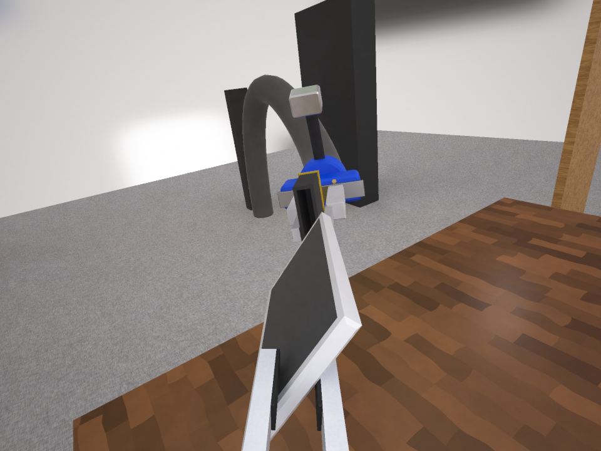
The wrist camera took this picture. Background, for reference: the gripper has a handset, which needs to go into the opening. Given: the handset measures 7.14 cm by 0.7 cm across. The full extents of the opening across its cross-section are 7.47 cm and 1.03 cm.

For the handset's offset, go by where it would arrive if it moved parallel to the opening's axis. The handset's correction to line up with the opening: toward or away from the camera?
Toward

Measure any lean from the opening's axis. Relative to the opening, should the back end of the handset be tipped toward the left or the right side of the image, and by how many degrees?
Toward the left side, 6 degrees

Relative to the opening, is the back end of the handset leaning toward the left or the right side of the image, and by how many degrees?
Toward the right side, 6 degrees

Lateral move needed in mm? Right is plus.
6.0 mm

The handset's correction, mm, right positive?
6.0 mm

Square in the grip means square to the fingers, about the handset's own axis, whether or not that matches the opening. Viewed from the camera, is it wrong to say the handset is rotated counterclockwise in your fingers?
Yes

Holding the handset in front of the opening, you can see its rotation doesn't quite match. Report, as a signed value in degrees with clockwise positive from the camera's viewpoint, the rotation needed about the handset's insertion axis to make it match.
-42 degrees

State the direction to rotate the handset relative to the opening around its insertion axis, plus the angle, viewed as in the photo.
counterclockwise, 42°

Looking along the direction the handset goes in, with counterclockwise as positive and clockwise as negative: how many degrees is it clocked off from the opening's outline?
-42°

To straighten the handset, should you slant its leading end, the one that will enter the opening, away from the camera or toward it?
toward
